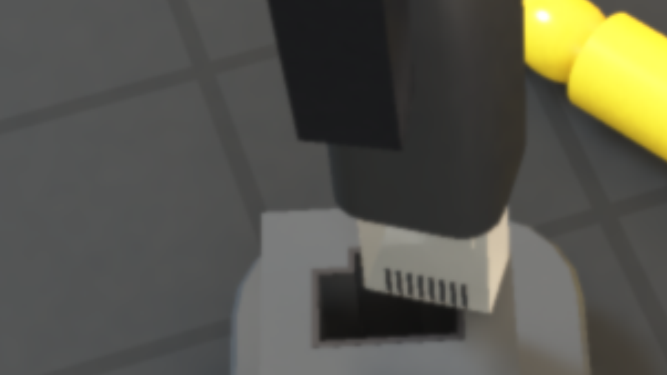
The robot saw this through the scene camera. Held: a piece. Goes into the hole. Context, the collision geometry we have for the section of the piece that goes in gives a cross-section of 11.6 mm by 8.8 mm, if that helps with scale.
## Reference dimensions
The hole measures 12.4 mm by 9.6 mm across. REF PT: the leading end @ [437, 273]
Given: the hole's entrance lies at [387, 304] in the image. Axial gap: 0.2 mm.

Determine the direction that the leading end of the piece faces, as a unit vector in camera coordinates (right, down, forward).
[0.02, 0.61, 0.79]
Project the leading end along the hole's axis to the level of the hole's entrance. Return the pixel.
[437, 274]
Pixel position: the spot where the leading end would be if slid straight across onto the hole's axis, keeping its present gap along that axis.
[387, 303]
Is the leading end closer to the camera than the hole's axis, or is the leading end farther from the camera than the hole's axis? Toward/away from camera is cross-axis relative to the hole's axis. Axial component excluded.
farther
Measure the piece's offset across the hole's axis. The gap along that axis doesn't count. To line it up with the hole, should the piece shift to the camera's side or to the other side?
the camera's side
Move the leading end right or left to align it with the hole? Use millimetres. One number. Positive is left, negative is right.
5
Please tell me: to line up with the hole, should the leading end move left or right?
left
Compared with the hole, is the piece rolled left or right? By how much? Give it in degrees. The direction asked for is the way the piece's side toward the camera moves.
left, 18°
